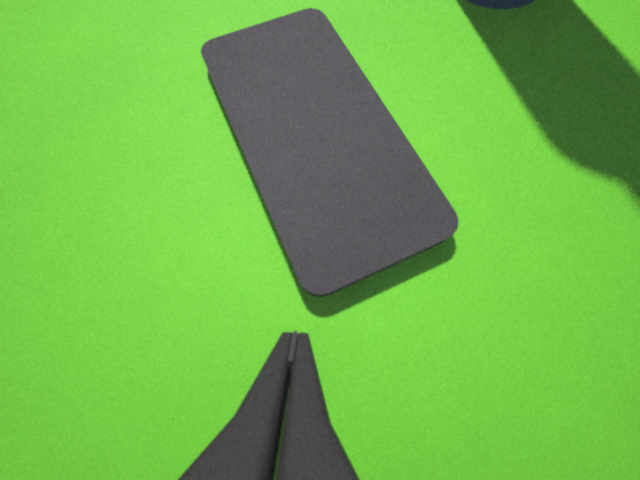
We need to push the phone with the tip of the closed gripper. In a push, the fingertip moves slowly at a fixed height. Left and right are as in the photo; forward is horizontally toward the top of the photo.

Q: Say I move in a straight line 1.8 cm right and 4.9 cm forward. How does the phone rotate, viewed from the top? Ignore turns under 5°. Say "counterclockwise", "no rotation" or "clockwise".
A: counterclockwise

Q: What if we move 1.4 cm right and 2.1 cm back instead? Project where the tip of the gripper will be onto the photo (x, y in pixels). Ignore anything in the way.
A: (334, 408)
